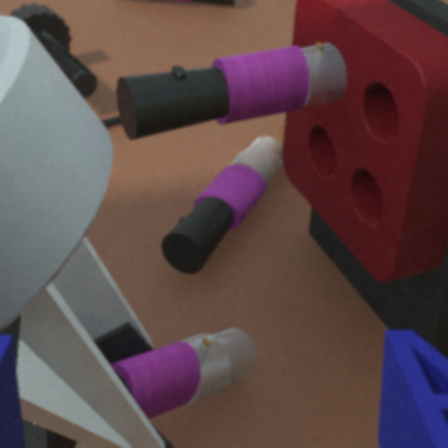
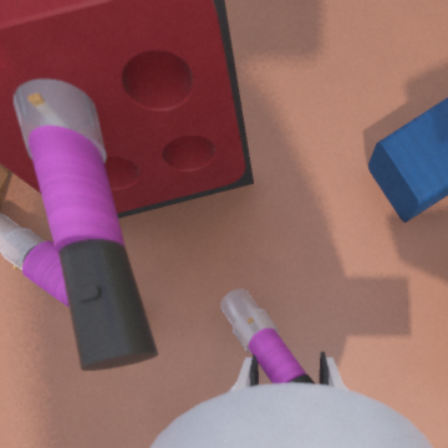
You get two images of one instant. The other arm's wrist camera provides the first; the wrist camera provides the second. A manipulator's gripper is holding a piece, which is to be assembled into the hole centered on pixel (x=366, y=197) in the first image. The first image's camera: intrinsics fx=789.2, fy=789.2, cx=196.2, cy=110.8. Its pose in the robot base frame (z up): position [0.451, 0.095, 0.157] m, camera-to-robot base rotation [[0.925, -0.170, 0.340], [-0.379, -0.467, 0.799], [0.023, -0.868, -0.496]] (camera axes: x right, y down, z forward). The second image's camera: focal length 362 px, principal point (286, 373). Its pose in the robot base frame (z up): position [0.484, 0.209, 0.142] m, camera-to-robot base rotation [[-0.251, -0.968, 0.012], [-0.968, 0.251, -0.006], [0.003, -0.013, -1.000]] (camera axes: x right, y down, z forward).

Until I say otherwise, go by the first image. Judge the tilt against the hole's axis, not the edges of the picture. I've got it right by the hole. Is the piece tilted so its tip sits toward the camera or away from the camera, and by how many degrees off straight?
Tip away from the camera, 28°

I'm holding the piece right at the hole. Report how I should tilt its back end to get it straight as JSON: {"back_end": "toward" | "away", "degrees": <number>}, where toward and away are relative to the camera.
{"back_end": "away", "degrees": 28}

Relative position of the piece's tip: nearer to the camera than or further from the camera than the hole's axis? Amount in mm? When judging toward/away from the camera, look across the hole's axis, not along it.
31 mm further

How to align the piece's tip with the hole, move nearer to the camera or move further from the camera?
nearer

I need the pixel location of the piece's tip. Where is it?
(239, 352)

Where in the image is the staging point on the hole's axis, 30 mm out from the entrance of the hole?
(251, 225)

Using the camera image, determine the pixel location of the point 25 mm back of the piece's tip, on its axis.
(168, 378)

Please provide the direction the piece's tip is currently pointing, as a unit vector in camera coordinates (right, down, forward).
[0.69, -0.02, 0.73]

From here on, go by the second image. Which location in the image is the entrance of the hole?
(189, 154)

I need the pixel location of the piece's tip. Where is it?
(234, 299)

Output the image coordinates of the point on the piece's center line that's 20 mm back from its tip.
(261, 339)

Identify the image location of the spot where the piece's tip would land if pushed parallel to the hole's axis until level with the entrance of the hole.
(214, 223)

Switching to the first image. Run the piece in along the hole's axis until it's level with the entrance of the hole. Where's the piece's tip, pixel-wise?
(342, 320)

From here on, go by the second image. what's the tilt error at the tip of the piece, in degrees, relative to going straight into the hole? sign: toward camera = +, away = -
-22°

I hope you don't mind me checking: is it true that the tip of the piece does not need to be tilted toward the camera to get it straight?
No
